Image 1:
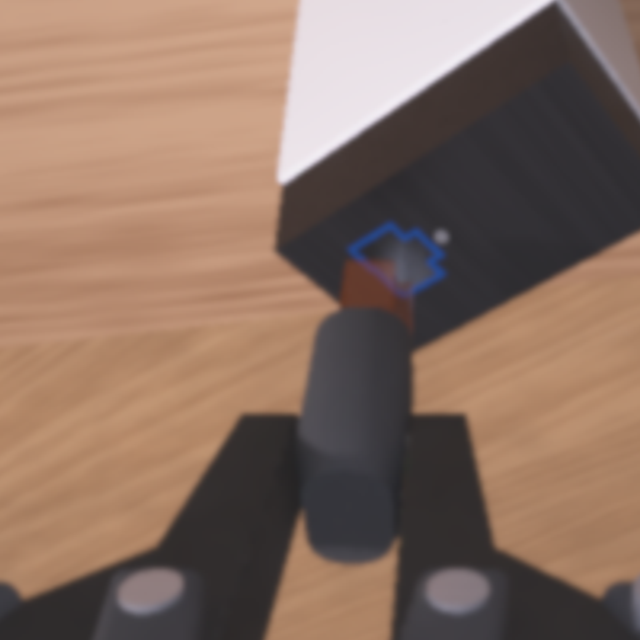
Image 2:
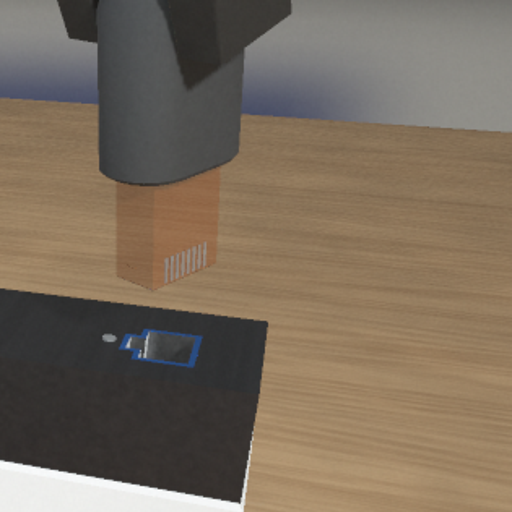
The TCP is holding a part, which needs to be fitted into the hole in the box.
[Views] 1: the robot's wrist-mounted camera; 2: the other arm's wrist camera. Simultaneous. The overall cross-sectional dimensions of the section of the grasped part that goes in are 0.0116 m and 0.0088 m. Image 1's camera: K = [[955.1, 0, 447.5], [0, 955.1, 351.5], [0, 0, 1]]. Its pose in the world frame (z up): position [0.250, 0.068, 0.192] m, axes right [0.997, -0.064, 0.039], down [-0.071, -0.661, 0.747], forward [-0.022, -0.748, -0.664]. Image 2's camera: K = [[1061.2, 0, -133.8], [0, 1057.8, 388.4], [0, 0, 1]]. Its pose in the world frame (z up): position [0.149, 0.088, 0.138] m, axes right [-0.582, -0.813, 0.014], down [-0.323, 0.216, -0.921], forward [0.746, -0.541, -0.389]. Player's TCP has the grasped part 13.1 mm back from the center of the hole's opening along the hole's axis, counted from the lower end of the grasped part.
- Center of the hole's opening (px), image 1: (397, 261)
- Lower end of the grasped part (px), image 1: (373, 295)
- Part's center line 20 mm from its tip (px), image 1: (362, 389)
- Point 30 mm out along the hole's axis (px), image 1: (398, 418)
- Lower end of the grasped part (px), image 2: (166, 270)
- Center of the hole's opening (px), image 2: (167, 347)
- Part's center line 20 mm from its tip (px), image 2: (169, 124)
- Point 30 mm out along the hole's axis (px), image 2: (195, 136)
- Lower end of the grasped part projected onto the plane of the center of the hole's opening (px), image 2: (154, 361)
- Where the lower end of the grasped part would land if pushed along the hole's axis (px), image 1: (374, 232)

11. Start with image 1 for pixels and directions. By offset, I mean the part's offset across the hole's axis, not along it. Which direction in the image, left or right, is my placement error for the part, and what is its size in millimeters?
Left, 3.5 mm

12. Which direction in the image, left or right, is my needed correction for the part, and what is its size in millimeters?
Right, 3.5 mm

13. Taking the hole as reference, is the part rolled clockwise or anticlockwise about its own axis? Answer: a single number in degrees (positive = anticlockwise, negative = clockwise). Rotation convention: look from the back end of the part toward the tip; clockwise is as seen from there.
-37

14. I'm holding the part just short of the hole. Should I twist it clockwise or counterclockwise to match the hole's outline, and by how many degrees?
Counterclockwise, 37 degrees.

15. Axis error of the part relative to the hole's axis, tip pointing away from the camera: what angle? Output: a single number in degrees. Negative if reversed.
10

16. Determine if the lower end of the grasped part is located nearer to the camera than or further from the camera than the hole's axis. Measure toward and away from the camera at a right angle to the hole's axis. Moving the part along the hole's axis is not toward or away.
Nearer

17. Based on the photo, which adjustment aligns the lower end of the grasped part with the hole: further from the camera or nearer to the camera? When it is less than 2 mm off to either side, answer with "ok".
Further

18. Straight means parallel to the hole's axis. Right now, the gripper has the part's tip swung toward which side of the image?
Right
